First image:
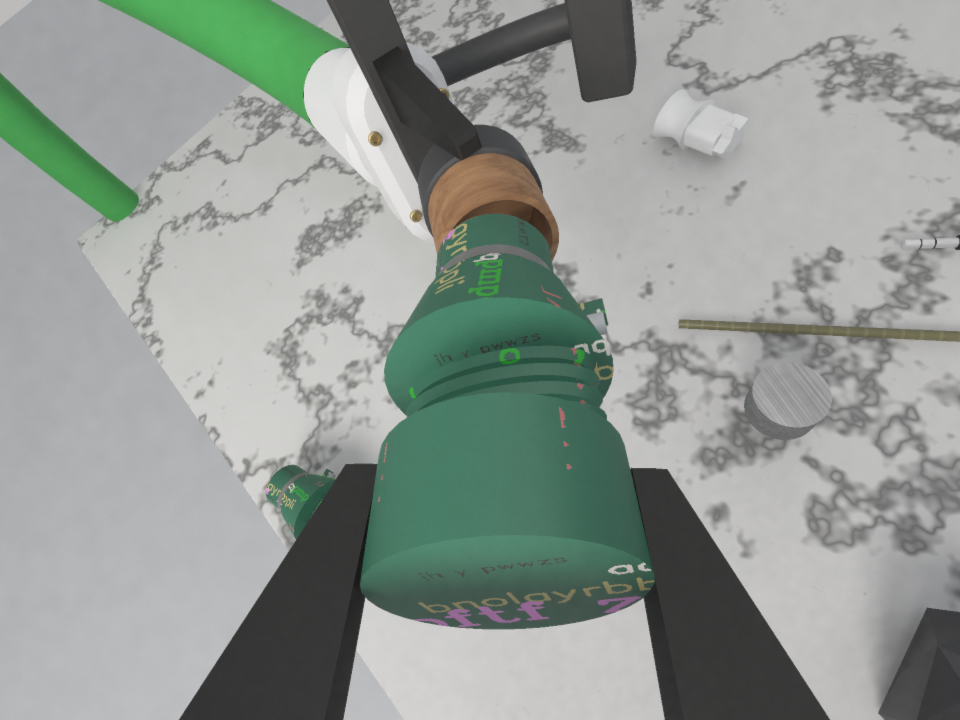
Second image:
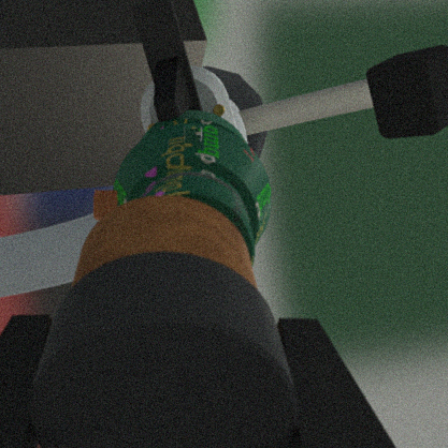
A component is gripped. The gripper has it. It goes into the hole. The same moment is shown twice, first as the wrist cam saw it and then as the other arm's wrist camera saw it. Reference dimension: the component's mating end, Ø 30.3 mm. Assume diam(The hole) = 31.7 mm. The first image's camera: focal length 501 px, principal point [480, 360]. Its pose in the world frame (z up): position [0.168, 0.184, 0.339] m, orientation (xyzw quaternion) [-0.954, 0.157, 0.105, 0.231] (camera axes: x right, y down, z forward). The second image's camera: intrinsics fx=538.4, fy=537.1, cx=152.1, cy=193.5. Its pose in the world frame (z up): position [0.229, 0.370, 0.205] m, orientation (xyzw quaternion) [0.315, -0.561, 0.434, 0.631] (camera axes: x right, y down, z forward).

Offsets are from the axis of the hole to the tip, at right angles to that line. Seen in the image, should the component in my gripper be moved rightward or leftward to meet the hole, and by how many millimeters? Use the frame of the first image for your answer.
Rightward, 2.4 mm
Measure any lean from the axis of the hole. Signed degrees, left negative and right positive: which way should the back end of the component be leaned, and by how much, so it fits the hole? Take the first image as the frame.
+10°
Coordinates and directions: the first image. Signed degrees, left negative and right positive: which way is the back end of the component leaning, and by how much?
-10°
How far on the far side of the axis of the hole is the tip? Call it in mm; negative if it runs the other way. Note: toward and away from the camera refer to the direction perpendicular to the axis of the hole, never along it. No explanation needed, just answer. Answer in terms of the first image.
-5.4
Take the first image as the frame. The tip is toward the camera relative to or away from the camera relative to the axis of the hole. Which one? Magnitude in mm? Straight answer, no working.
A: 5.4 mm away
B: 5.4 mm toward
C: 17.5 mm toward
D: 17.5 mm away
B
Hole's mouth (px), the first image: [499, 249]
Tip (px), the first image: [493, 261]
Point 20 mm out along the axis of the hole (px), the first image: [515, 294]
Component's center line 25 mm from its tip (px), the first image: [496, 327]
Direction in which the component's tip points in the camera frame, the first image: [0.00, -0.75, 0.66]
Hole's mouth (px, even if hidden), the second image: [164, 271]
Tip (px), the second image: [188, 254]
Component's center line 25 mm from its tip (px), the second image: [190, 219]
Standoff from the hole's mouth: 10.6 mm
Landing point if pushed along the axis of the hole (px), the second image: [190, 280]
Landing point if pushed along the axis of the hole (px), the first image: [486, 238]
